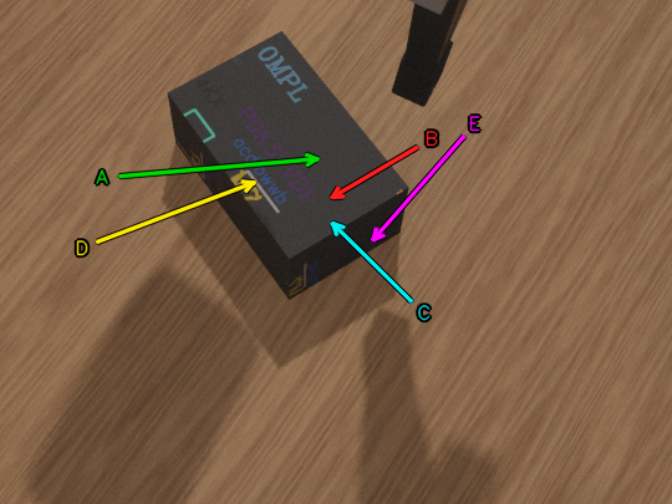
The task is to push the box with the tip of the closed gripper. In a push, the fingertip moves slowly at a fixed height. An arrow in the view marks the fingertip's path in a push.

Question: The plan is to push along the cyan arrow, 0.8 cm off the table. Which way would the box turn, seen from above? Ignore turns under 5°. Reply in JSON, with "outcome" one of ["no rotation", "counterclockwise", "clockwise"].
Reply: {"outcome": "no rotation"}
